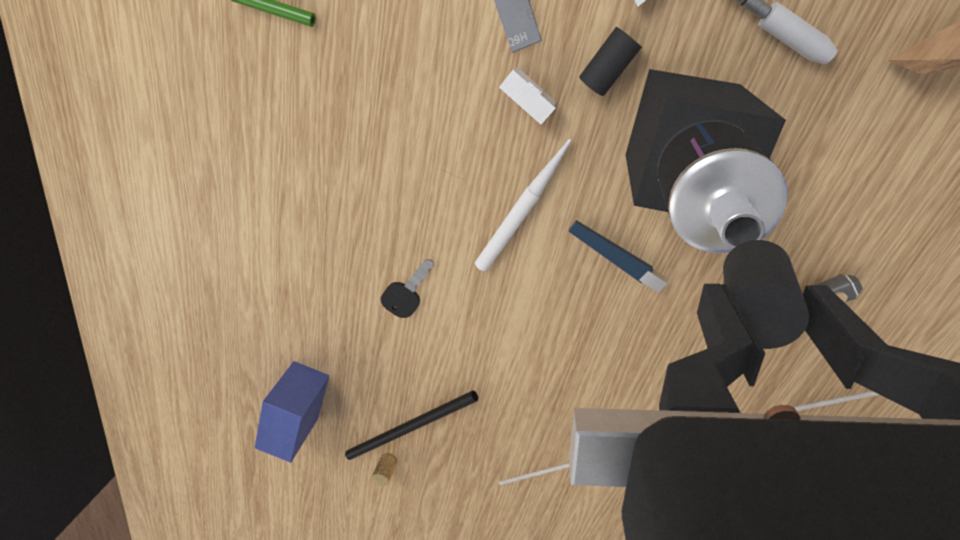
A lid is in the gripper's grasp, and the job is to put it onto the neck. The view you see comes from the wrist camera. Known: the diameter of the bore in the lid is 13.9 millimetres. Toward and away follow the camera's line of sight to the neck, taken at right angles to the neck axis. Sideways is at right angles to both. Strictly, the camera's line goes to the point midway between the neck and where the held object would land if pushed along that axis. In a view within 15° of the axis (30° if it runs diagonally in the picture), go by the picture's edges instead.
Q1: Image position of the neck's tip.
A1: (742, 232)

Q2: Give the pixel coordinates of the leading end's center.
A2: (756, 268)

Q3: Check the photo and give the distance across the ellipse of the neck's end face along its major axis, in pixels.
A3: 45 px

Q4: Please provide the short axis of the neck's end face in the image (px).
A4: 35 px

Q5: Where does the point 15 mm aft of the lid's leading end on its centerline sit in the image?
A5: (760, 291)

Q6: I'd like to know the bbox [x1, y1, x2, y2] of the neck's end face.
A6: [720, 213, 764, 249]

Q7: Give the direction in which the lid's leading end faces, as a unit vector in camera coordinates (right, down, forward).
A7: [0.37, -0.38, 0.85]

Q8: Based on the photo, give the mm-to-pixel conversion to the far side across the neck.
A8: 2.8

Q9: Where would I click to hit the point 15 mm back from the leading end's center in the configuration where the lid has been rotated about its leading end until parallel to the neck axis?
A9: (772, 297)

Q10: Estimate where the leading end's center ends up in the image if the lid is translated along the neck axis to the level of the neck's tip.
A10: (736, 231)

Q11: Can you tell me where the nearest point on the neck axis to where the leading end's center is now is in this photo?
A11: (763, 268)

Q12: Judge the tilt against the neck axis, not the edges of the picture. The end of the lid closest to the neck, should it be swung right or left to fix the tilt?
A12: It should be swung left.

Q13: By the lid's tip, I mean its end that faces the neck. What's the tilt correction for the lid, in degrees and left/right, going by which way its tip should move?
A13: 5.9° left

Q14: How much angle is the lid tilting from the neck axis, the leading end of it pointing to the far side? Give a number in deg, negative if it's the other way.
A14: 10.4

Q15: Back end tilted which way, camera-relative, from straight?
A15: Toward the camera.
